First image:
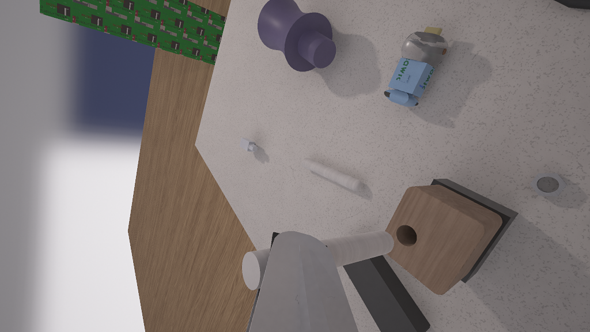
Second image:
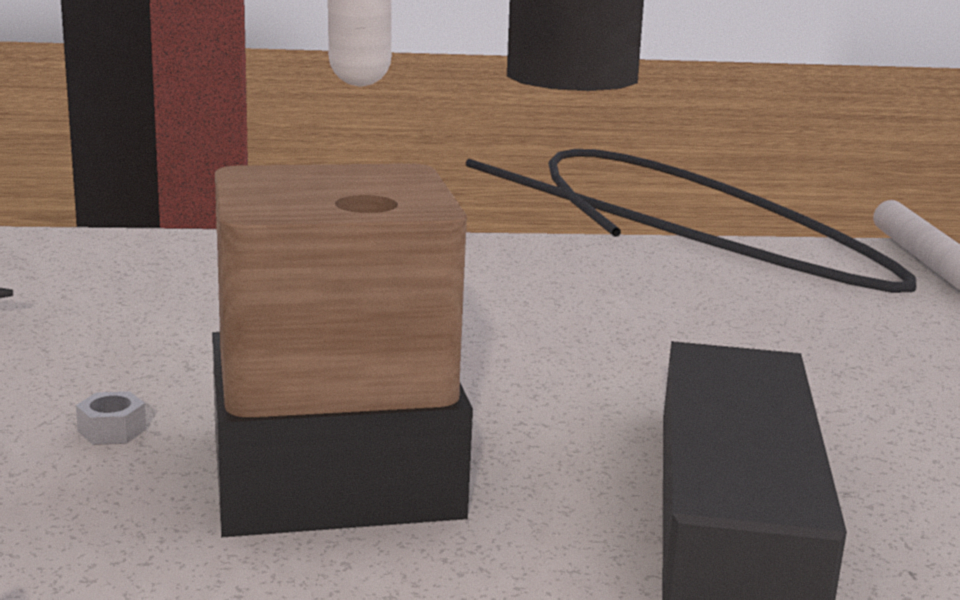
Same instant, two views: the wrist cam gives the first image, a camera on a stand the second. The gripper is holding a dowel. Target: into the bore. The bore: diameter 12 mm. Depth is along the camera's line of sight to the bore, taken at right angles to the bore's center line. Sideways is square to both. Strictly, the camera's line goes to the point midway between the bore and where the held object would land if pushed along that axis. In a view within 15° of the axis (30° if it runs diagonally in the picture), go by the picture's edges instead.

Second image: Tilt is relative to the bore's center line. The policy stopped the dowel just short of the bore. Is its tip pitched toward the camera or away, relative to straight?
Its tip is pitched away from the camera.

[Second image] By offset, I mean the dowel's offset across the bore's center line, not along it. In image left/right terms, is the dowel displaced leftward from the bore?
Yes

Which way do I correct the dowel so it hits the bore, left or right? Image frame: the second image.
right
